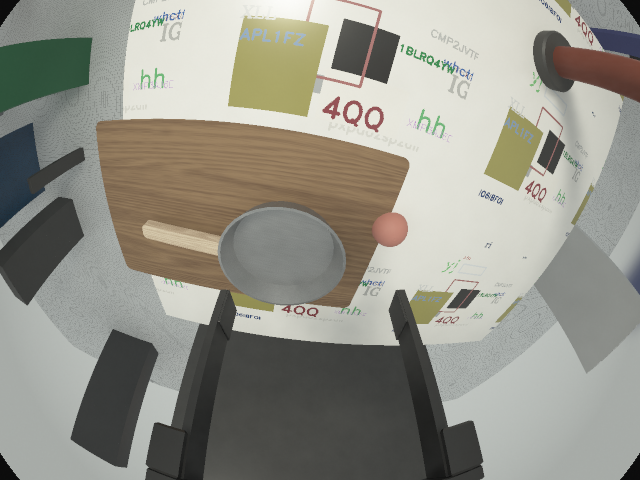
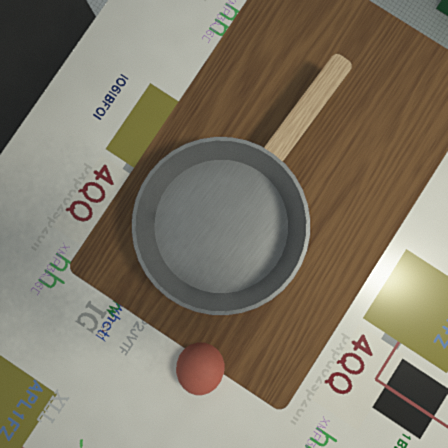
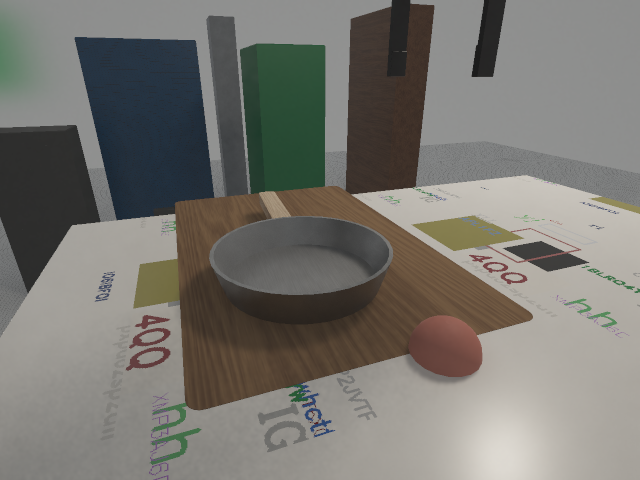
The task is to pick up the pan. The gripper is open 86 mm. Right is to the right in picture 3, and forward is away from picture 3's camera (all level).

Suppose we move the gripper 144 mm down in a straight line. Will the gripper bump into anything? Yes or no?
No
